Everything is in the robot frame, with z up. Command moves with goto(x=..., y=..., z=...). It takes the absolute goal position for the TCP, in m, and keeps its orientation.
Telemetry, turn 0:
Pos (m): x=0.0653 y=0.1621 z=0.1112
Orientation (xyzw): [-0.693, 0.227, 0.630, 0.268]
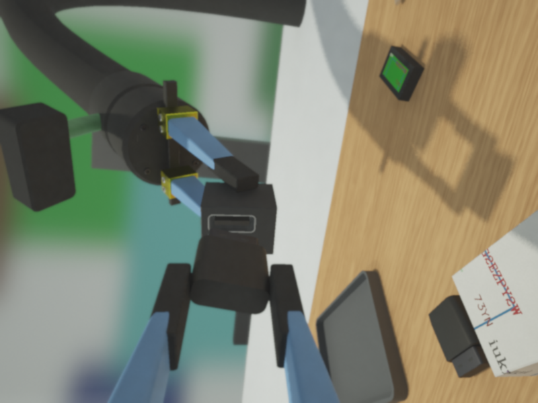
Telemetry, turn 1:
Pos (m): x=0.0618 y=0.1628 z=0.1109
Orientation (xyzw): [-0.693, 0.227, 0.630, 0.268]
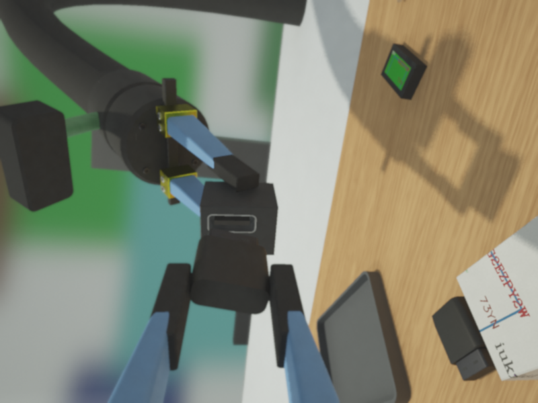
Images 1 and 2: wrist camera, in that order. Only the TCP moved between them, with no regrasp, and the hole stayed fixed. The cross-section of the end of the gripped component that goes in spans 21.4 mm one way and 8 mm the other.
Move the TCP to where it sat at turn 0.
goto(x=0.0653, y=0.1621, z=0.1112)
